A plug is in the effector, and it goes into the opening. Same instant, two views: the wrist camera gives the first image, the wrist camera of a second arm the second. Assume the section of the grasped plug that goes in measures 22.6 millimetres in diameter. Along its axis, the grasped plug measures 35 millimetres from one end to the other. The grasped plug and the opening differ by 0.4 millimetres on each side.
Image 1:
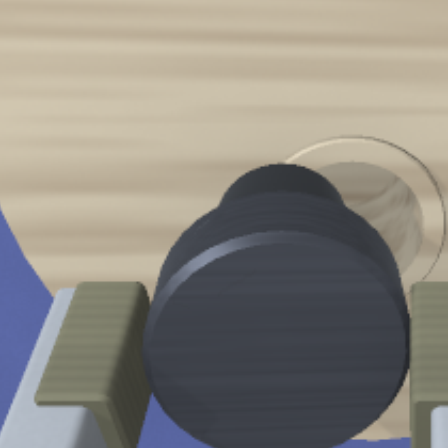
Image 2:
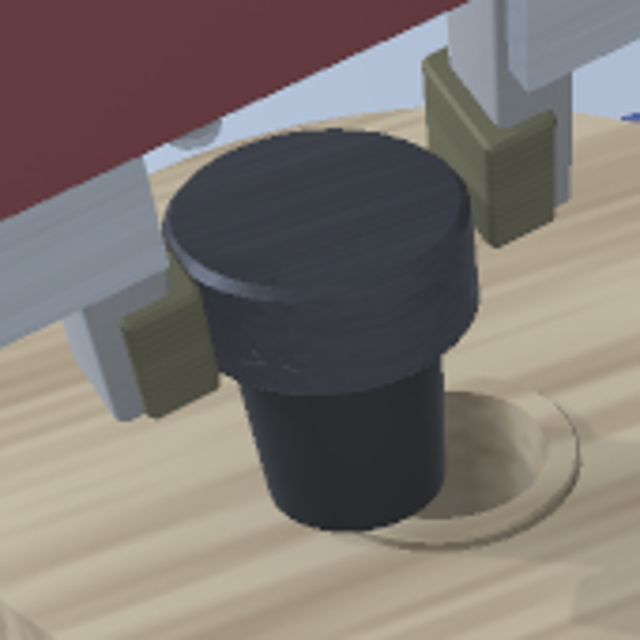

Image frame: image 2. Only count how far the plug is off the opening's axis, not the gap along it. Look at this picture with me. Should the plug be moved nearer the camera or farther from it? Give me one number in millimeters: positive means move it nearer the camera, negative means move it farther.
-2.2 mm
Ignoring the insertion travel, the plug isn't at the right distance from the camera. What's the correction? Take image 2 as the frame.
Move it farther from the camera.
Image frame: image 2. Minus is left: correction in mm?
10.3 mm
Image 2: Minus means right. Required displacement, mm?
-10.3 mm
